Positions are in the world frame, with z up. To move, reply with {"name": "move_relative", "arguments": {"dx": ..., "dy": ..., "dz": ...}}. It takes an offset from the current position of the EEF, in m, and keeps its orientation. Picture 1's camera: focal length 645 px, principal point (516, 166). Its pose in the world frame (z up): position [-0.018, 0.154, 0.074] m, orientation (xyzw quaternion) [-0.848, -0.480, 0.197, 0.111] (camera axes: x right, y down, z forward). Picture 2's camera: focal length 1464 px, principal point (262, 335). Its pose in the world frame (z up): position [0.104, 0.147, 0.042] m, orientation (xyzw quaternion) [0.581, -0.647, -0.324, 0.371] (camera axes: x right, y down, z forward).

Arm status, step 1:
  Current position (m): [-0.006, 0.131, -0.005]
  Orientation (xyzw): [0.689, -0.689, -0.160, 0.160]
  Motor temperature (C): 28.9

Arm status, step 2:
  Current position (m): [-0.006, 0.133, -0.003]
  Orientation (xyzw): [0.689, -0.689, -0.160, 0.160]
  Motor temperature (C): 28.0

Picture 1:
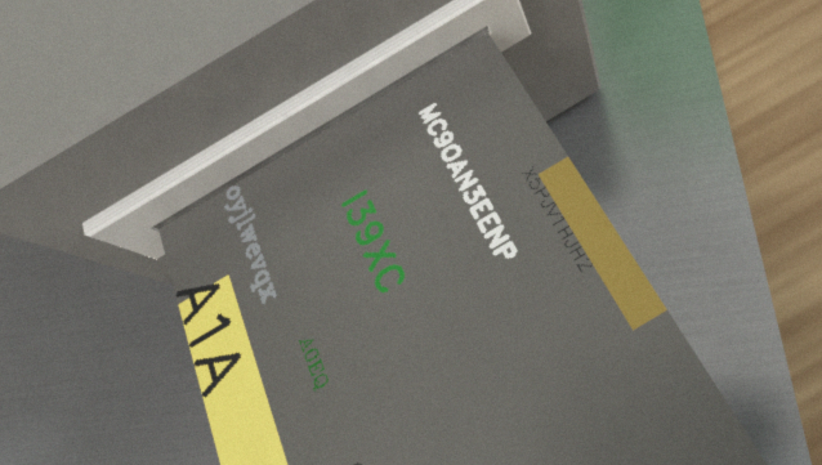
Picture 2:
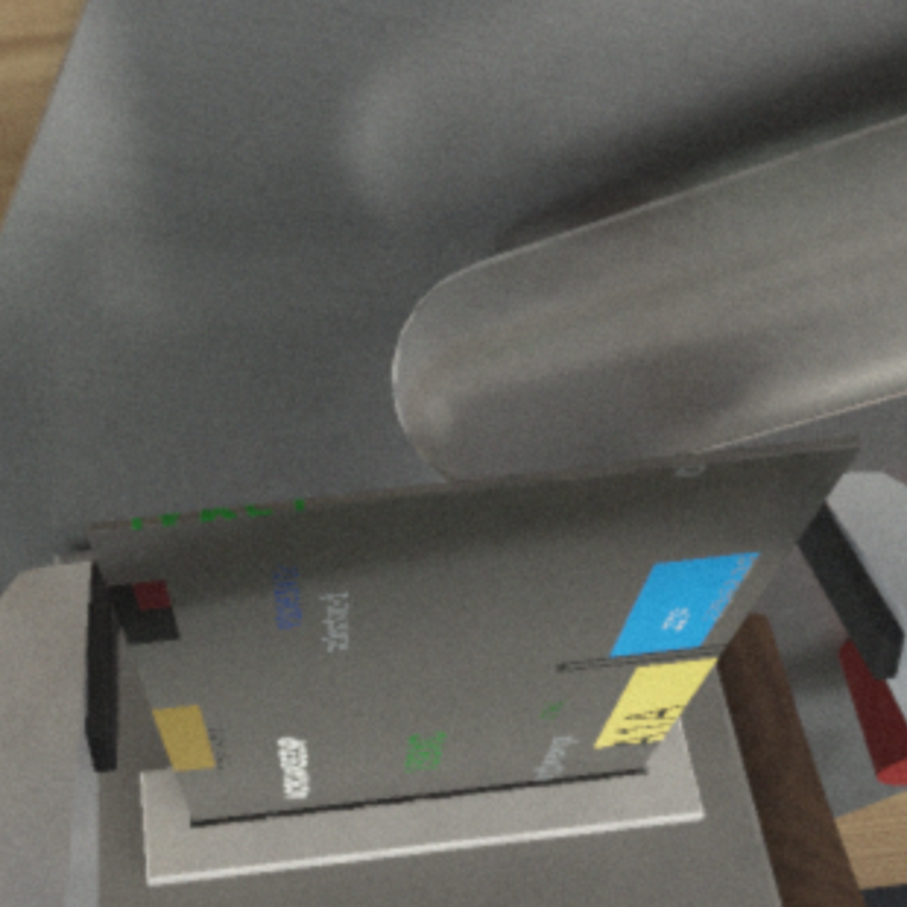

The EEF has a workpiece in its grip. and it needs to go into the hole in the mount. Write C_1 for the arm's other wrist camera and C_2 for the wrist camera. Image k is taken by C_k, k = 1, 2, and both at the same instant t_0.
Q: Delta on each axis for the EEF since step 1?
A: [0.000, 0.002, 0.002]
